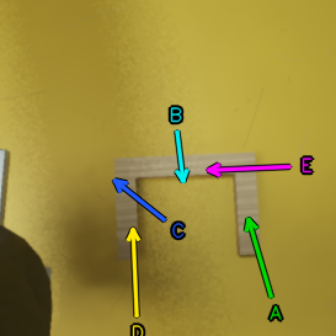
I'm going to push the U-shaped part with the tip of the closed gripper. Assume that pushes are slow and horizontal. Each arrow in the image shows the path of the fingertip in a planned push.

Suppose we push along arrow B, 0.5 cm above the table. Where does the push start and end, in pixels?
From [177, 131] to [183, 180]

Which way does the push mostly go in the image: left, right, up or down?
down

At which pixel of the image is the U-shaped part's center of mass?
[185, 193]

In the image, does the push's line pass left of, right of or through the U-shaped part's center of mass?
Through it

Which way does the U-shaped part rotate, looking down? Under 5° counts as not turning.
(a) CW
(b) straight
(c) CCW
b
